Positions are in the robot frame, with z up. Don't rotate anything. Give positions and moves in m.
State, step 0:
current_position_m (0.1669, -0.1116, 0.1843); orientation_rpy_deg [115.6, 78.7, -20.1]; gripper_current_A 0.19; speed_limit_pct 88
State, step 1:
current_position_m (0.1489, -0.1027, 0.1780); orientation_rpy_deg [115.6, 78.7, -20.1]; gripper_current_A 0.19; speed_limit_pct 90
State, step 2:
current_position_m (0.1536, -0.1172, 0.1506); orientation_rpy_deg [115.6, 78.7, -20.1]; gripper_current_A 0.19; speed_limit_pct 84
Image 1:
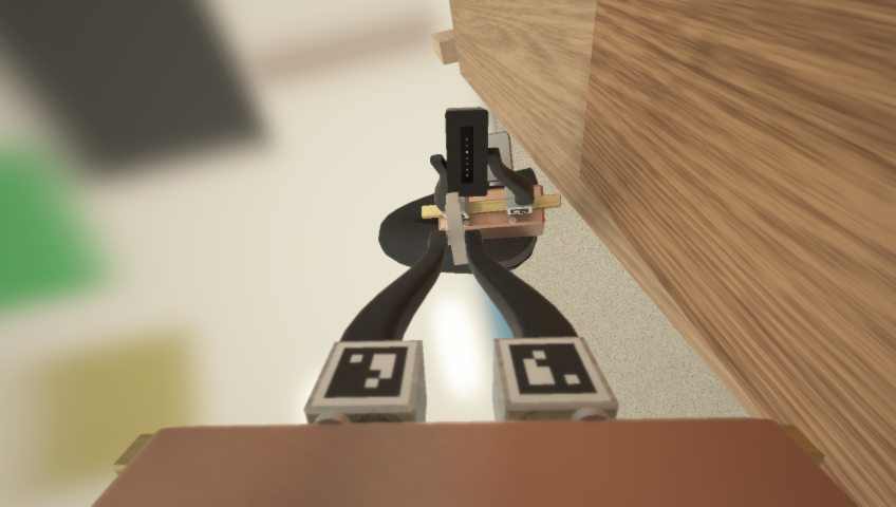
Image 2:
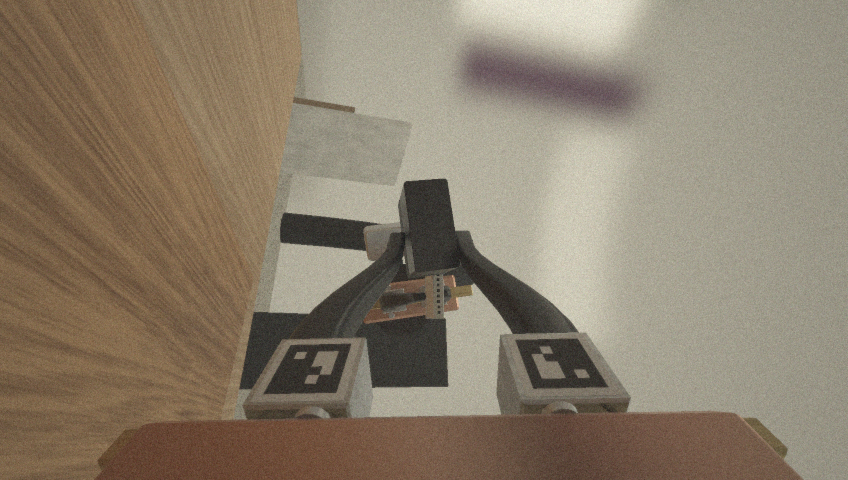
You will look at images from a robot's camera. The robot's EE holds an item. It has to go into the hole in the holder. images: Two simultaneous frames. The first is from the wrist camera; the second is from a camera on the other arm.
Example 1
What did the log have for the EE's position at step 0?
(0.1669, -0.1116, 0.1843)
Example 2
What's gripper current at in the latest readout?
0.19 A
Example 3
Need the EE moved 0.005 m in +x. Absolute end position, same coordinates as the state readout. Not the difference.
(0.1586, -0.1172, 0.1506)
